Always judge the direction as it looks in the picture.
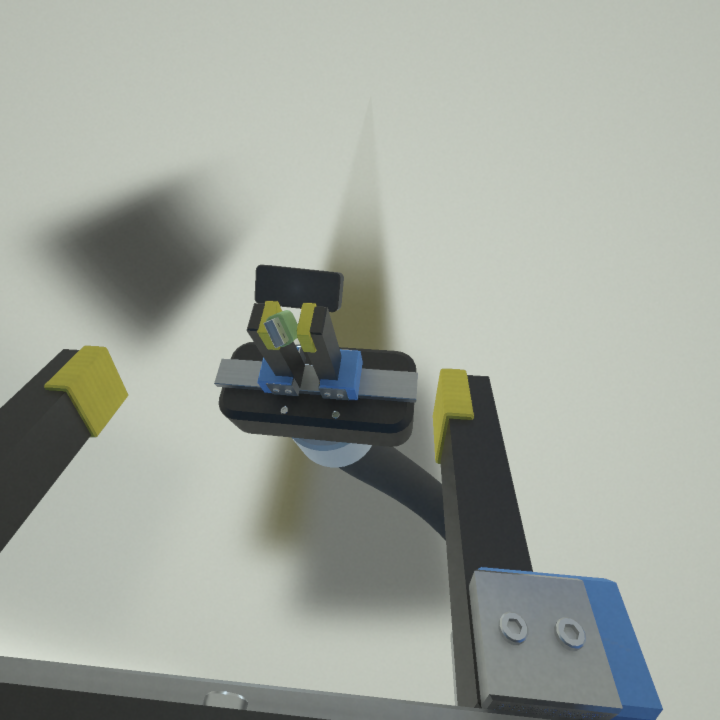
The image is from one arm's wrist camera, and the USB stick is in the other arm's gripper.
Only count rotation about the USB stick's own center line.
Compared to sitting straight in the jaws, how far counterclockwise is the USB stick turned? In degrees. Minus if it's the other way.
+26.0
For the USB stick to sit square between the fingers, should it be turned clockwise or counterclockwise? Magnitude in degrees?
Clockwise, 26.0°
